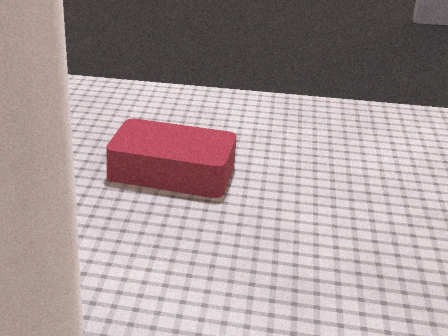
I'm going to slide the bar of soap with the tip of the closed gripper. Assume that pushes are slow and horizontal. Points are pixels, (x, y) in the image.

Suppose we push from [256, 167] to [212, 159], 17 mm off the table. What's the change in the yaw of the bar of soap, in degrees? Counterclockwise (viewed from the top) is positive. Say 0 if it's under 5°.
0
